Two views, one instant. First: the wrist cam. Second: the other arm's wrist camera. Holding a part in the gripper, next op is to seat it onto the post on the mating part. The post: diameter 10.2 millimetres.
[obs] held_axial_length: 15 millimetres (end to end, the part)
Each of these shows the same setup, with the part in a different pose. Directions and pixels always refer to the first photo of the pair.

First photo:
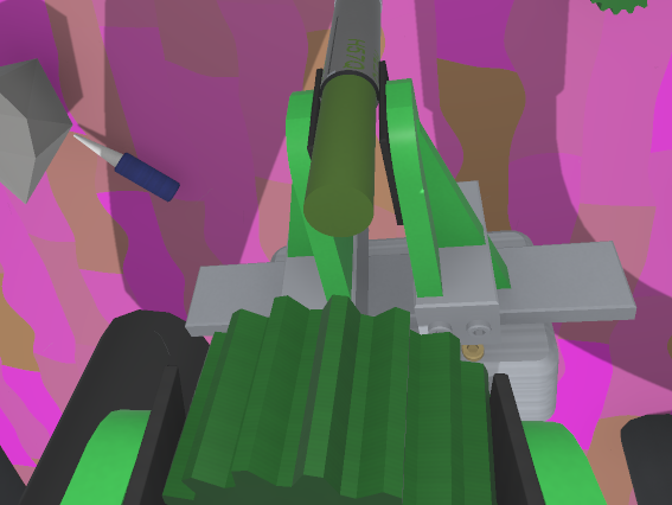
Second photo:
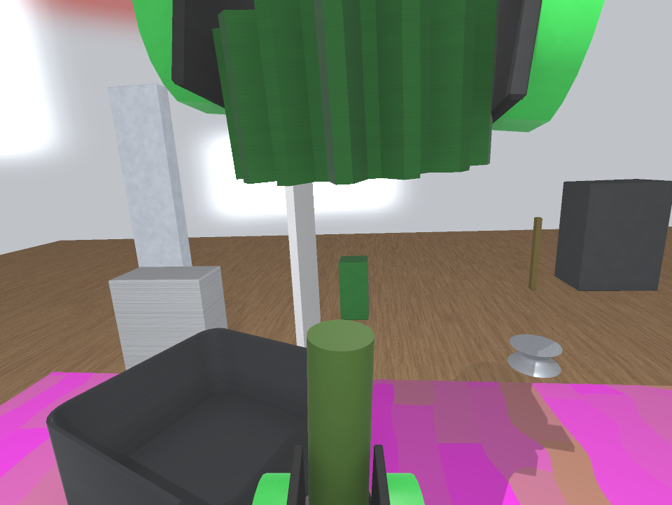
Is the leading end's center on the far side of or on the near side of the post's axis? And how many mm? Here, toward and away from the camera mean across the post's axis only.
1.5 mm to the far side

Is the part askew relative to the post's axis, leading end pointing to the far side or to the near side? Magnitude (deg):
6 degrees to the near side

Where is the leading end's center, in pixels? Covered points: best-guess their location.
x=346, y=380

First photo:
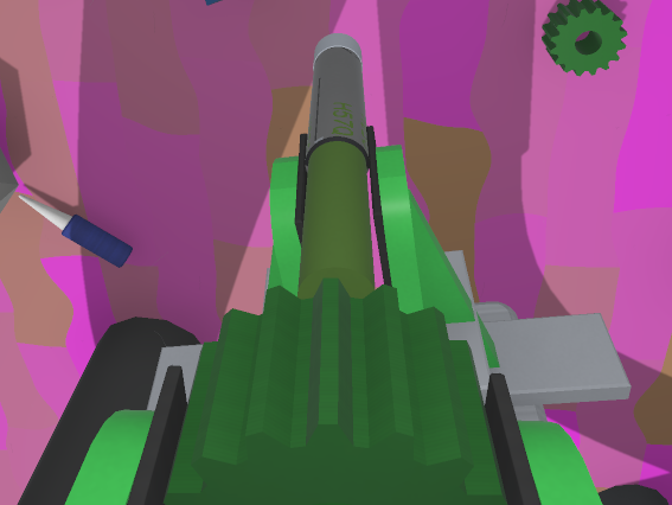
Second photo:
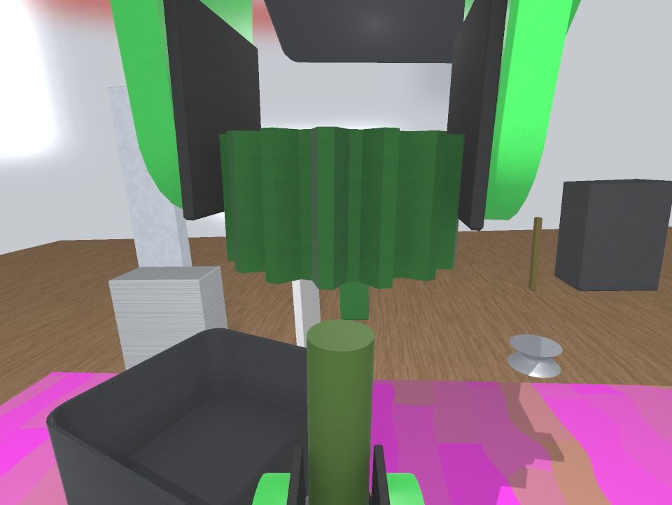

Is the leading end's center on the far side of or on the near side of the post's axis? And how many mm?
0.0 mm

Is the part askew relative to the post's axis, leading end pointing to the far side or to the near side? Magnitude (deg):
0 degrees

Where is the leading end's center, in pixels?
x=336, y=383

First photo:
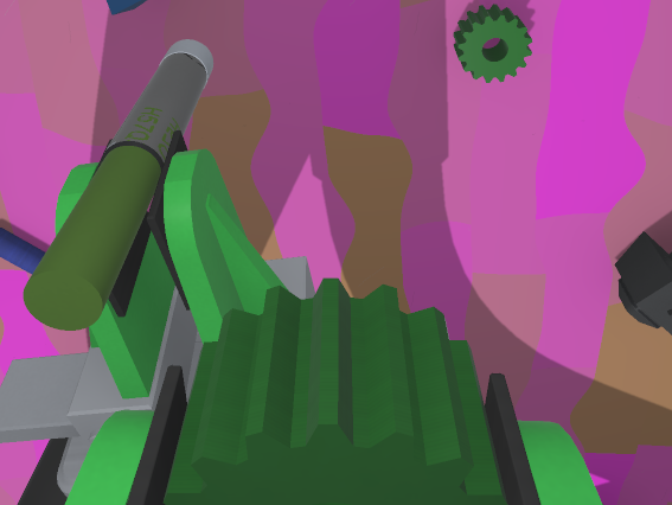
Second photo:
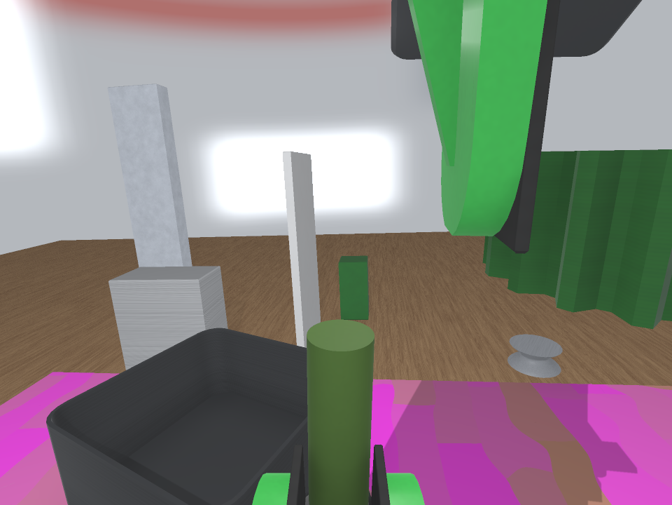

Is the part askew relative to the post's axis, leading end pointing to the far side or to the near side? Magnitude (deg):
1 degree to the near side

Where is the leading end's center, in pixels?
x=336, y=383

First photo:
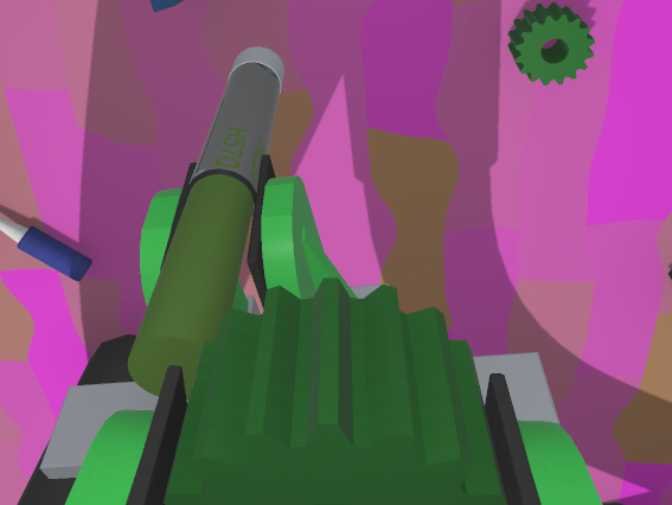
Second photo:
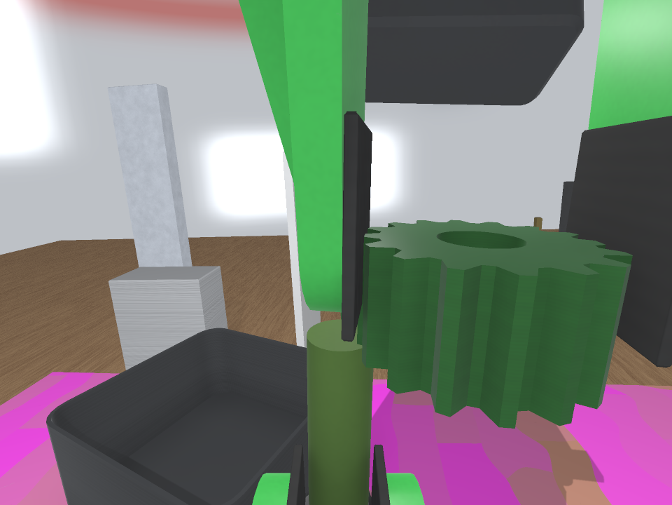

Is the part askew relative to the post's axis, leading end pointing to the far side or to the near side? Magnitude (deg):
0 degrees

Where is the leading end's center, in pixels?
x=336, y=383

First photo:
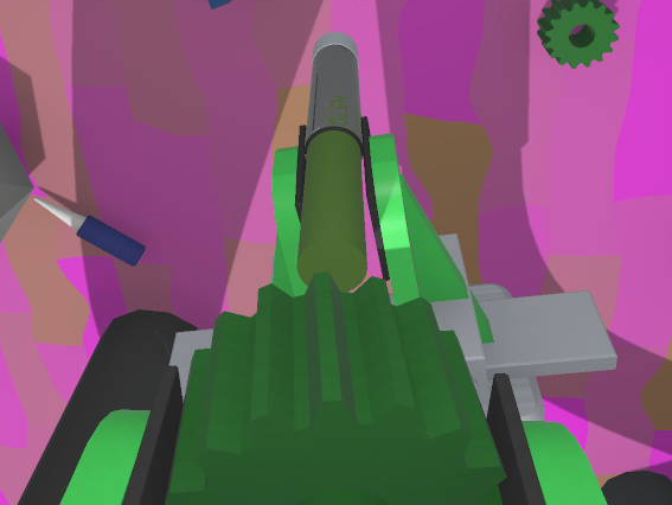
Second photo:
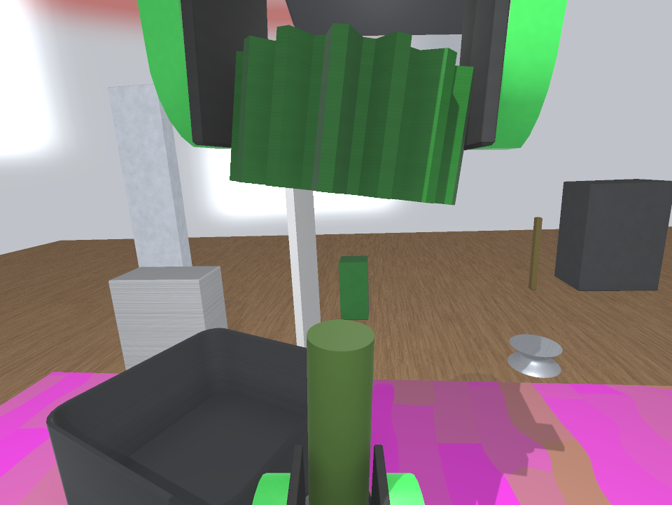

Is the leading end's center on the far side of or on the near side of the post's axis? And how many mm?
2.2 mm to the near side

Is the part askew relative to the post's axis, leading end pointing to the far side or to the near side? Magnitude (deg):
5 degrees to the far side

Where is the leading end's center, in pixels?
x=327, y=386
